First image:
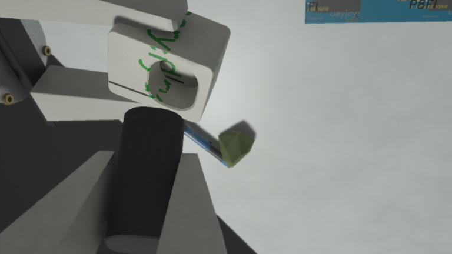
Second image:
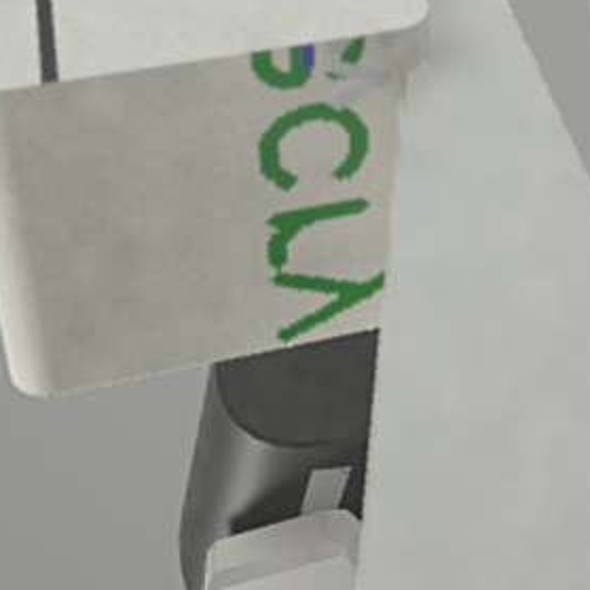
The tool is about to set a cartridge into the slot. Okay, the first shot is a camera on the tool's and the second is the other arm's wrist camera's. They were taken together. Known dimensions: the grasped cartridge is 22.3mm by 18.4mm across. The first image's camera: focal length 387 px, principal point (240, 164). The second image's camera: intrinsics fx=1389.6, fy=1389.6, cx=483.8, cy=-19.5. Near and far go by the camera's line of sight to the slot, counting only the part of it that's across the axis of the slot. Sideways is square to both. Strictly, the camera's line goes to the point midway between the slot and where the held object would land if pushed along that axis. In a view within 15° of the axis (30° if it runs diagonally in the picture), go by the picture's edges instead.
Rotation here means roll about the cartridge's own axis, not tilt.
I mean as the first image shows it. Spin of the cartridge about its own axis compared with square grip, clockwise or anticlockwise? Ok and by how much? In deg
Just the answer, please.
Clockwise, 9.8°
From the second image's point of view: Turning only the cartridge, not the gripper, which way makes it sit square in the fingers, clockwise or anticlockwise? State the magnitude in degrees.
Clockwise, 9.8°
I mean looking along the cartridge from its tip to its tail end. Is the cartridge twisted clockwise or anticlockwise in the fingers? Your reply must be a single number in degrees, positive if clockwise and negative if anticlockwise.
-9.8
